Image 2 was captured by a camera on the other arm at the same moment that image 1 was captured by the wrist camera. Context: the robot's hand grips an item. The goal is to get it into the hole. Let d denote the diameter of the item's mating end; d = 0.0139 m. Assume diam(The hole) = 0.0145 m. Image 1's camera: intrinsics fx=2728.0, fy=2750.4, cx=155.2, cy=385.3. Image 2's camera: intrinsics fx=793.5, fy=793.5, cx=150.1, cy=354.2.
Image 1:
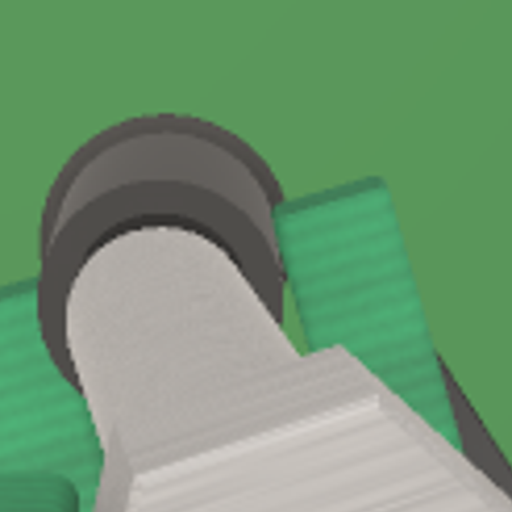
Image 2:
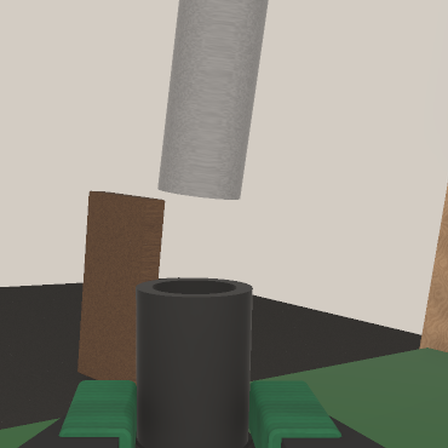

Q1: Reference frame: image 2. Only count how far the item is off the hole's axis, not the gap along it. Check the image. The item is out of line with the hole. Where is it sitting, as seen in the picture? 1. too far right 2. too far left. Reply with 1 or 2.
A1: 1
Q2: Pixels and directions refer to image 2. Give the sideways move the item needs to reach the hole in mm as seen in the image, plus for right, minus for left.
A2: -0.6 mm
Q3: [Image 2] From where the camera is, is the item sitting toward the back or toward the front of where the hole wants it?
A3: back
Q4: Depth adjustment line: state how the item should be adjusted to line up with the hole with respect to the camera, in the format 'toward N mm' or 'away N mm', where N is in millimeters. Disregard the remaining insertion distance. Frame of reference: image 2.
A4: toward 1.7 mm
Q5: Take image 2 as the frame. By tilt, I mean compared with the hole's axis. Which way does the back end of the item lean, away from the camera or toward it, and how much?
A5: Toward the camera, 1.6 degrees.
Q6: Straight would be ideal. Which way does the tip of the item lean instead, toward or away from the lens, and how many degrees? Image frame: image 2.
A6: Away from the lens, 1.6°
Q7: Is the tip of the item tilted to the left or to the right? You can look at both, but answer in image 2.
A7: The tip is tilted to the left.
